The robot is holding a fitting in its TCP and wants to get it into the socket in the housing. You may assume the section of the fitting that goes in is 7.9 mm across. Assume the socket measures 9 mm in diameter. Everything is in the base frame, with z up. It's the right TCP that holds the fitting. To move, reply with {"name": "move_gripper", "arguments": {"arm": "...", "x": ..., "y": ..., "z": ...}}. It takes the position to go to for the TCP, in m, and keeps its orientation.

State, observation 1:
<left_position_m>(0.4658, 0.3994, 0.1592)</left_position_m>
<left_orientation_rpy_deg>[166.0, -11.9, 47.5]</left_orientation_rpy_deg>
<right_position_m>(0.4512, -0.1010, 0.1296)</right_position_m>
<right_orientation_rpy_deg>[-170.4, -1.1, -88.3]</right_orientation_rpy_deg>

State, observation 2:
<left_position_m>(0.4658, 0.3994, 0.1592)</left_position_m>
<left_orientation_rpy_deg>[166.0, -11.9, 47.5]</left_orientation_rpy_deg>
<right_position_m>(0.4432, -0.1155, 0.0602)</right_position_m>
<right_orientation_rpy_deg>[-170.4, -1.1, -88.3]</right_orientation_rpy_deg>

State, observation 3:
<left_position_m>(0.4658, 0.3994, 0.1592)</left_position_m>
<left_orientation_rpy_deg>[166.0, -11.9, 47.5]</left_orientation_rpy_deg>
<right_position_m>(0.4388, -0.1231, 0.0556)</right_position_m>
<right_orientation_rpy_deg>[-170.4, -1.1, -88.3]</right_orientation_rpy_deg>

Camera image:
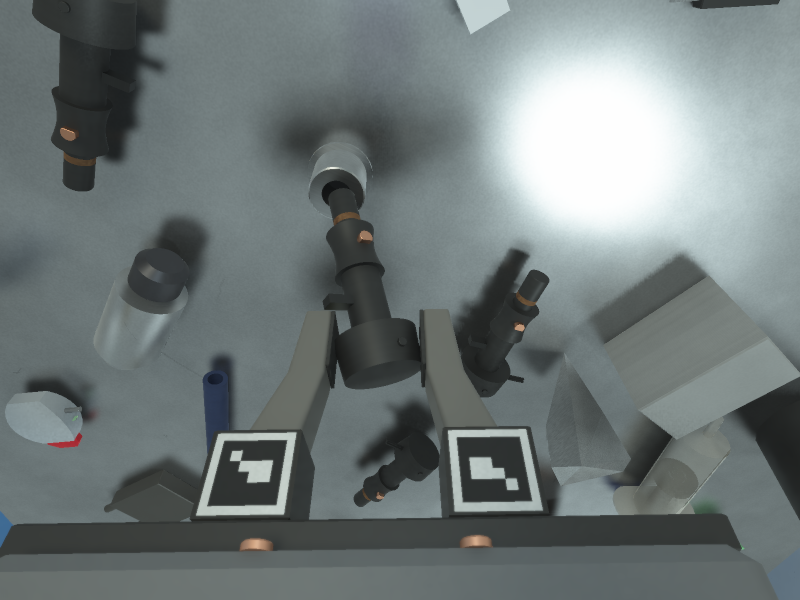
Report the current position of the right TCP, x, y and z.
(0.4388, -0.1231, 0.0556)

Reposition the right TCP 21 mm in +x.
{"name": "move_gripper", "arguments": {"arm": "right", "x": 0.4598, "y": -0.1231, "z": 0.0556}}

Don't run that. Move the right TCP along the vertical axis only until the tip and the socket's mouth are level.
{"name": "move_gripper", "arguments": {"arm": "right", "x": 0.4388, "y": -0.1231, "z": 0.0527}}

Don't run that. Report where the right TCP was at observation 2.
(0.4432, -0.1155, 0.0602)
